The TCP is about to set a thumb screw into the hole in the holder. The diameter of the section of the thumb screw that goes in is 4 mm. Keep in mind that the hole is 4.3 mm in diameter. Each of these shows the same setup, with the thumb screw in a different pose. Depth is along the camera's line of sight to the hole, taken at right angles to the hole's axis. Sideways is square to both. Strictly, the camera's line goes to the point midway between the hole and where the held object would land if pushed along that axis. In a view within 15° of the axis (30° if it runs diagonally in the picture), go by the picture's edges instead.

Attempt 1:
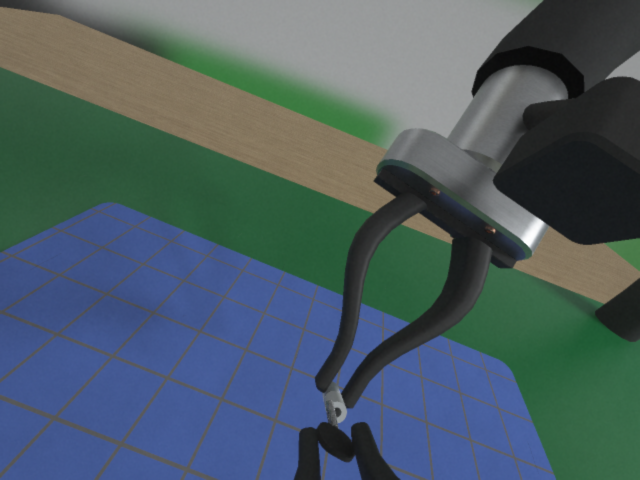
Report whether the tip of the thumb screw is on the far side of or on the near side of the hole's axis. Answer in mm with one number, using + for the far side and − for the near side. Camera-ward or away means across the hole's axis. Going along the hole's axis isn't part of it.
-6
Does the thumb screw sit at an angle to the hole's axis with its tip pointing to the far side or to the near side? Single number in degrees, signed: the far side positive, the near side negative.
-13
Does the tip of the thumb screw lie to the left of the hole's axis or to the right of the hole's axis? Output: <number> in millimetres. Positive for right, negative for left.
-2
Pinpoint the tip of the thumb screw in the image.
(329, 403)
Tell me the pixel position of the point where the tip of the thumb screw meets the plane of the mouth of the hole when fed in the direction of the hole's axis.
(329, 401)

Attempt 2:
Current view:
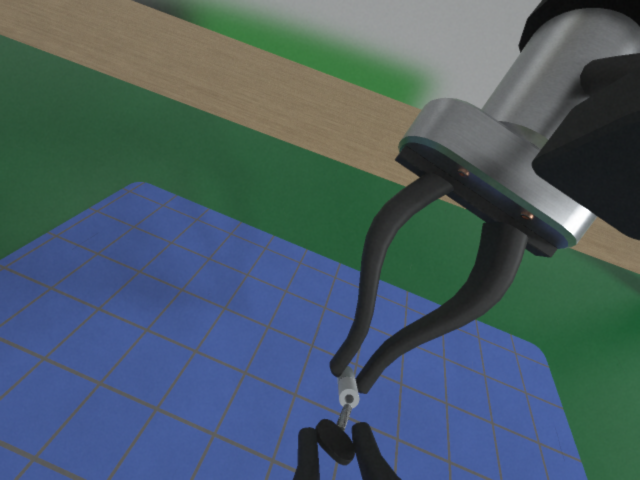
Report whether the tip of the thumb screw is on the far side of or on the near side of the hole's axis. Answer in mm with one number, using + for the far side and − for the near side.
+2
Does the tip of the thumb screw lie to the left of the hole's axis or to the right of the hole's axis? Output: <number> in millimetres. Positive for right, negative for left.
-1
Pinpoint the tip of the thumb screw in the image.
(347, 407)
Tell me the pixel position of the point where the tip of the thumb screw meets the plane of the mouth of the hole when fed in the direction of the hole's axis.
(347, 402)

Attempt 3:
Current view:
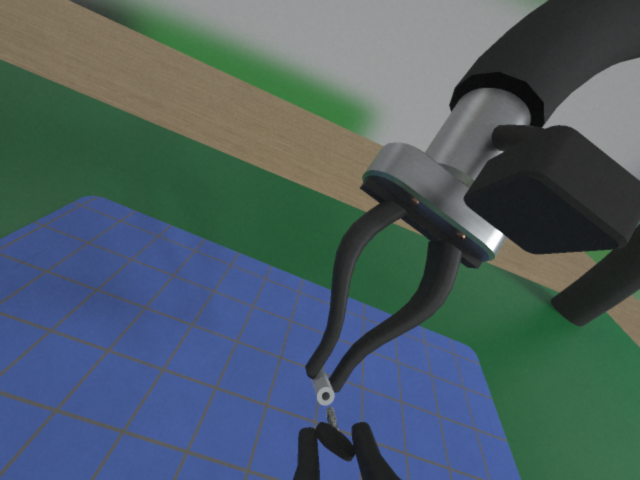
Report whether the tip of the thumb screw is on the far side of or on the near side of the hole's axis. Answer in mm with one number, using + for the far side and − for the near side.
-3
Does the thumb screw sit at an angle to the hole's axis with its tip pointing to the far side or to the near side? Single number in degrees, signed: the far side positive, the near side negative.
+2
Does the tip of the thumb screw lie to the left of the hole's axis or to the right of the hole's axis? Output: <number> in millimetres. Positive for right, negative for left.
-1
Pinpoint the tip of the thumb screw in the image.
(330, 410)
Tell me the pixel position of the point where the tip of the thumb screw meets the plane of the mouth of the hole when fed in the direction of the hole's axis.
(322, 391)

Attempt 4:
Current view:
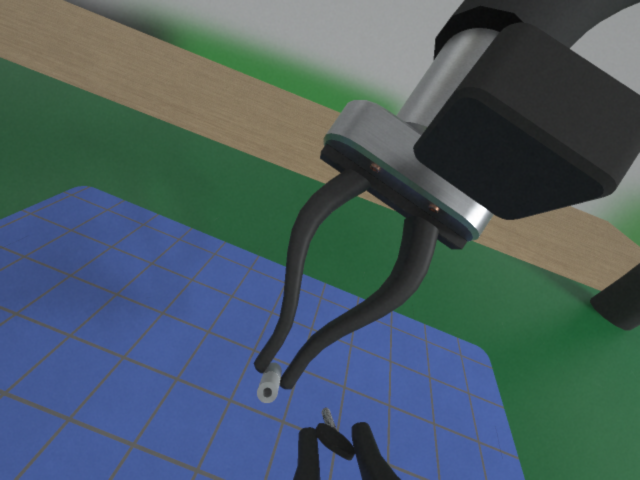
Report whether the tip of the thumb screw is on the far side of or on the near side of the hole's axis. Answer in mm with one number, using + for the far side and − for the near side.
+7
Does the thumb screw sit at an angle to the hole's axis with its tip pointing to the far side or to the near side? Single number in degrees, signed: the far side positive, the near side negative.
+1
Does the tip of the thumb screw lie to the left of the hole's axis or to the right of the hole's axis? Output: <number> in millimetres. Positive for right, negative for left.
+27
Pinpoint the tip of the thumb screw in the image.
(325, 411)
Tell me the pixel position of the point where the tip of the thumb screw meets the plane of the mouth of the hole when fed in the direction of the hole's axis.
(325, 410)

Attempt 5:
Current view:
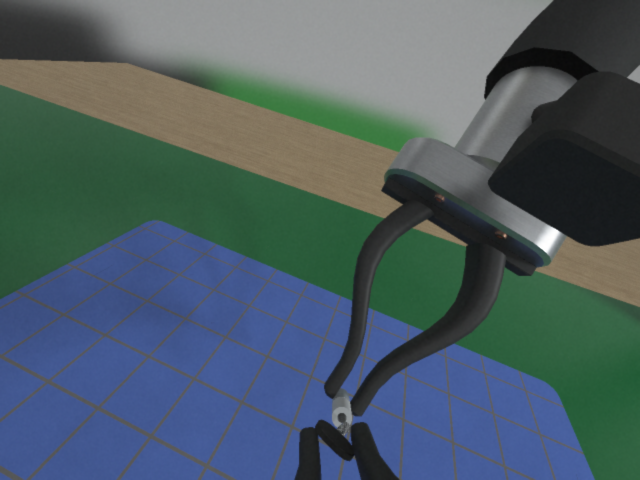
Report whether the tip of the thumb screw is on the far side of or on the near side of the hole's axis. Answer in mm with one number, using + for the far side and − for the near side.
+2
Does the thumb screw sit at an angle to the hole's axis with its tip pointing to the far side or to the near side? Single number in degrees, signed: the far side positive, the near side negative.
+14
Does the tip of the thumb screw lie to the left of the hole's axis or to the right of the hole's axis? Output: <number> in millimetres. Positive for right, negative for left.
+1
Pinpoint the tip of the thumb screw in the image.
(345, 426)
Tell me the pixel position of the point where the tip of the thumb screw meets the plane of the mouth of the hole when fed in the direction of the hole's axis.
(345, 421)

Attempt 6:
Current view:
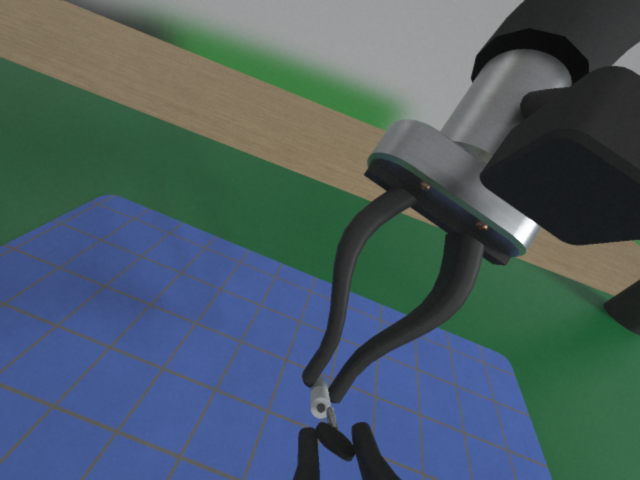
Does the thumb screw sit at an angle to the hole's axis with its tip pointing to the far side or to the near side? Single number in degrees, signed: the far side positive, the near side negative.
0
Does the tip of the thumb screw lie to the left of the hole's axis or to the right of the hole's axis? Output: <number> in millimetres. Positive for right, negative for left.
+4
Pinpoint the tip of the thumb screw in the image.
(330, 410)
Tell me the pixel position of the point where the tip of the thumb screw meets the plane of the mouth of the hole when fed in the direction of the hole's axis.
(329, 407)

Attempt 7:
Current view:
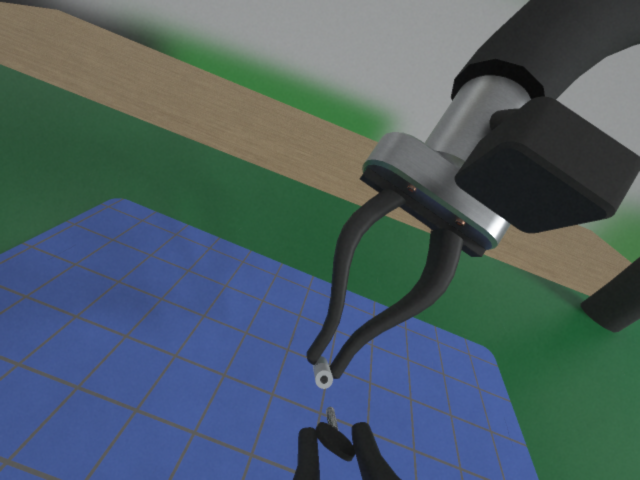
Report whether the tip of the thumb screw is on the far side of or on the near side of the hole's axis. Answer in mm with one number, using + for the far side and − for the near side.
+6
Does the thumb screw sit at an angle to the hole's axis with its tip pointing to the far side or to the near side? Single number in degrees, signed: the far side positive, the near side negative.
-1
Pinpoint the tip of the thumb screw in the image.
(330, 410)
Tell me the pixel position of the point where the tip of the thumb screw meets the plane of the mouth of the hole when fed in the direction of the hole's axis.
(325, 390)

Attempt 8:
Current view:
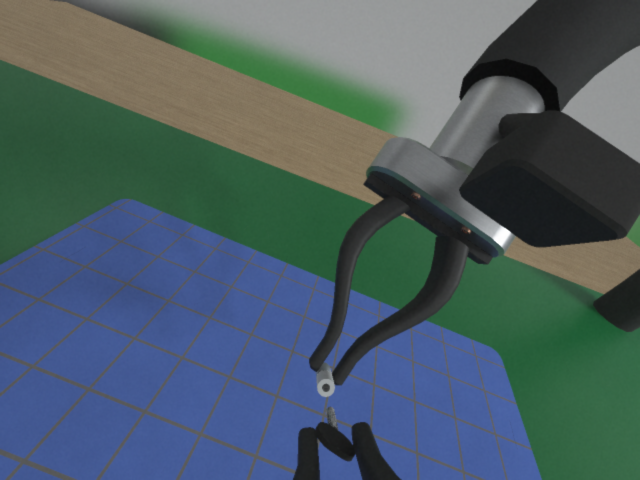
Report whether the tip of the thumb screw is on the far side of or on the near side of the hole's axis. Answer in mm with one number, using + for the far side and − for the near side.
0
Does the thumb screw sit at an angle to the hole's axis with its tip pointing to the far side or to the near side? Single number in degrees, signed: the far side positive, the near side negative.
0
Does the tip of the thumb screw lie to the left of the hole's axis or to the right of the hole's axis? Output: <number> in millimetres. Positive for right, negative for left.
0
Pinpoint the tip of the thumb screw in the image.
(330, 410)
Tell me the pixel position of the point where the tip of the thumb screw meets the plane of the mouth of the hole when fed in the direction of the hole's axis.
(326, 387)
